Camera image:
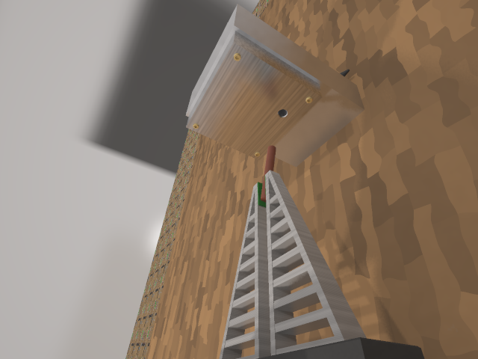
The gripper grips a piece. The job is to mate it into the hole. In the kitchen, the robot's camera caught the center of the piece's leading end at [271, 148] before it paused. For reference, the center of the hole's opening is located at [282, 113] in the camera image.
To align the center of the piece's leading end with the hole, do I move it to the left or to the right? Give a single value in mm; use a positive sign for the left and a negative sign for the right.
-7.2

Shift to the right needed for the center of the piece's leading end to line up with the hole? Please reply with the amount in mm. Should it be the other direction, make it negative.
7.2

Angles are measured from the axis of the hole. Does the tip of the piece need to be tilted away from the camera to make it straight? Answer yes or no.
yes

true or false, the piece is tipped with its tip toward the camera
true

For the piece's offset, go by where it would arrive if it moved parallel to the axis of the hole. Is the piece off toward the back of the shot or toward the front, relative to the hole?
Toward the back

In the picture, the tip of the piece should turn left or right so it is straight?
left

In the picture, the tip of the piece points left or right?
right

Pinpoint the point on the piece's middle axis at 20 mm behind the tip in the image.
[268, 175]

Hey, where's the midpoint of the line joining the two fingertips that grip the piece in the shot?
[265, 180]

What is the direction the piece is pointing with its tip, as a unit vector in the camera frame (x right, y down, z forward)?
[0.15, -0.84, 0.52]

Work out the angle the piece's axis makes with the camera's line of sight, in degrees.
50.0

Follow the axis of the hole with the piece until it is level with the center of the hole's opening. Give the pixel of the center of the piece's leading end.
[271, 119]
